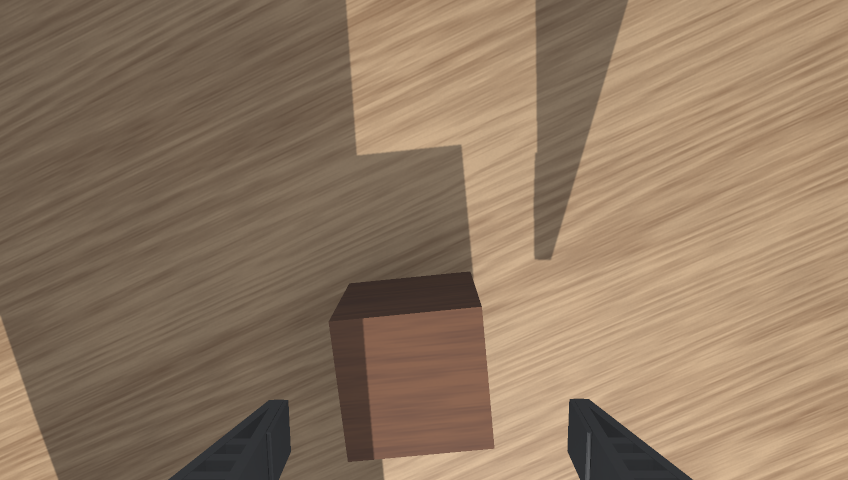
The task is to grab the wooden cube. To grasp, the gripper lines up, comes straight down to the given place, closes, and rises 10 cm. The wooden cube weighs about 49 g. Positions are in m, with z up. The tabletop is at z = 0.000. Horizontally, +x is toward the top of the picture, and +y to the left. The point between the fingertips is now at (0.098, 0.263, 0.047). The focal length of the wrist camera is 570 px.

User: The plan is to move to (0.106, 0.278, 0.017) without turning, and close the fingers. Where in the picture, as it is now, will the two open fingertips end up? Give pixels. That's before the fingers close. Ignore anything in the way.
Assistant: (266, 357) and (502, 356)

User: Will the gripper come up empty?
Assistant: No
